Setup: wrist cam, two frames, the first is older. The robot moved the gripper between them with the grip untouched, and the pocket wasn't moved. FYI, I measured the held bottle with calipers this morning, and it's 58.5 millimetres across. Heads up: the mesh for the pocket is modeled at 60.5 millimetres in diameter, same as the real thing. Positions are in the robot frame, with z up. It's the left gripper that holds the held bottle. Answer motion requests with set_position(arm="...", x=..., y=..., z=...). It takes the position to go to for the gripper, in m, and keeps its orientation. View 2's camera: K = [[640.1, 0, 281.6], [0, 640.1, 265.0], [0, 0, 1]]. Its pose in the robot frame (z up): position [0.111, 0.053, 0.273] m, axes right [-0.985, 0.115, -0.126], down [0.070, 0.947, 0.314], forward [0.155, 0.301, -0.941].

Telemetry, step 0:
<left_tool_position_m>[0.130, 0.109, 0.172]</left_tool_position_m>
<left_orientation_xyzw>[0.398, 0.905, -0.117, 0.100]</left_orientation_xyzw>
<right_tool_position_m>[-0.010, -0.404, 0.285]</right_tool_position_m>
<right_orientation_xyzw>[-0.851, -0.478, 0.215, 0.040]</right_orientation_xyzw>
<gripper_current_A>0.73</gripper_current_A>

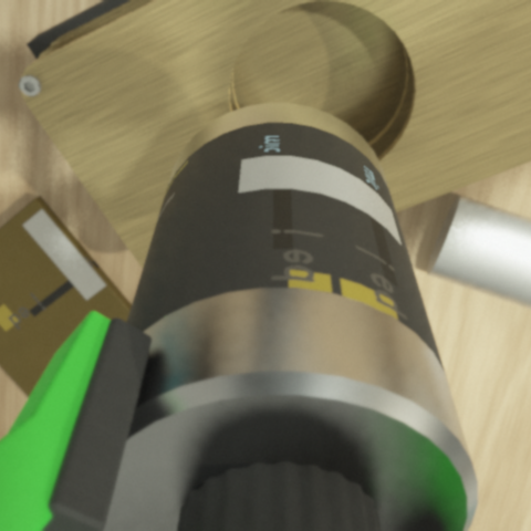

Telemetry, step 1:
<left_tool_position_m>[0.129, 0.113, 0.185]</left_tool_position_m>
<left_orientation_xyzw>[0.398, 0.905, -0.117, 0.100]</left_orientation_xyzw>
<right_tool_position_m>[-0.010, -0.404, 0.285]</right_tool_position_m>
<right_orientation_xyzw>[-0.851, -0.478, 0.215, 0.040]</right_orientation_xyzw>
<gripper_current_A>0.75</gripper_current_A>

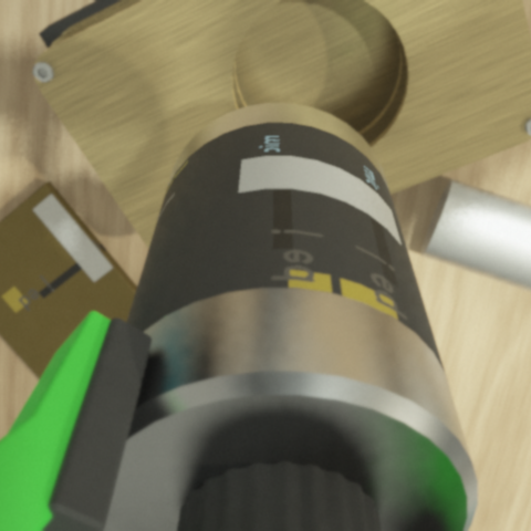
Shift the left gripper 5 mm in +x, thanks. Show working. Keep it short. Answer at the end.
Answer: Now at [0.129, 0.113, 0.185]
Move by [0.005, 0.000, 0.000]
x: 0.129 + 0.005 = 0.134
y: 0.113 + 0.000 = 0.113
z: 0.185 + 0.000 = 0.185
Answer: set_position(arm="left", x=0.134, y=0.113, z=0.185)
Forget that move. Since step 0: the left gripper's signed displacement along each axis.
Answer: [-0.001, 0.004, 0.013]
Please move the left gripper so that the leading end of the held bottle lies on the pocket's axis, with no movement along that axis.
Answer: set_position(arm="left", x=0.114, y=0.105, z=0.186)
